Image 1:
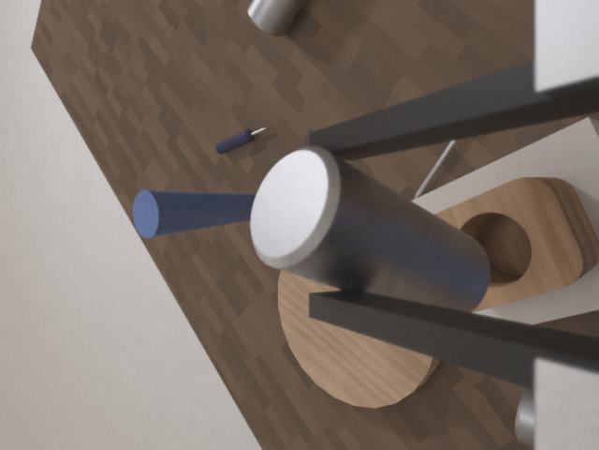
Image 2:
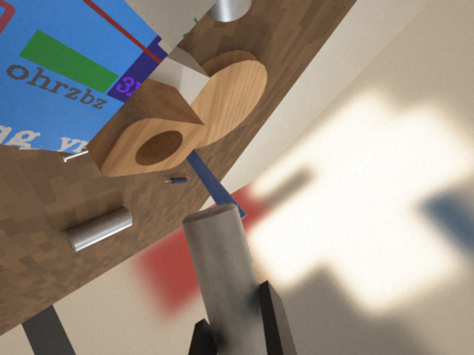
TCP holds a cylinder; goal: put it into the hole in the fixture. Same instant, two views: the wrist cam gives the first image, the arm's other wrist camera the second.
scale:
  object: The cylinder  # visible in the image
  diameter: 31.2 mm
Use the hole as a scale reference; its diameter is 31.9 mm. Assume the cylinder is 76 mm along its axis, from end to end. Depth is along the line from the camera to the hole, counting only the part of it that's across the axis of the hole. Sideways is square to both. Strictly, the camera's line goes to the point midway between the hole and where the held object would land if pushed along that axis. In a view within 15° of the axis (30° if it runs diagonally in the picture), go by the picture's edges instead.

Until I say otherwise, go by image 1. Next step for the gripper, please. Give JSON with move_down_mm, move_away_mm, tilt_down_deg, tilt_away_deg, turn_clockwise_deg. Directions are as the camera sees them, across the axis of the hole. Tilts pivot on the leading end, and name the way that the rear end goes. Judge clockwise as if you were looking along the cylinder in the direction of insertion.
{"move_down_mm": -4.1, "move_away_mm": 1.3, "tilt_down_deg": 23, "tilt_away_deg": 2, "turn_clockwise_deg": 0}
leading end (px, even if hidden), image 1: [448, 277]
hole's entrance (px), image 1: [491, 250]
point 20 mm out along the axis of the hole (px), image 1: [472, 256]
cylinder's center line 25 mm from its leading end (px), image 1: [406, 258]
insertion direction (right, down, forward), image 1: [0.66, -0.08, 0.75]
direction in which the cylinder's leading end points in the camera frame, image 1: [0.72, 0.31, 0.63]
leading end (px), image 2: [208, 210]
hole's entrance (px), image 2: [160, 149]
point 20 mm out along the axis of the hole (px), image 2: [178, 174]
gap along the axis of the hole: 48.6 mm
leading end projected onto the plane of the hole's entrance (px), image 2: [162, 144]
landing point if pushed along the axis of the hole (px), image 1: [498, 258]
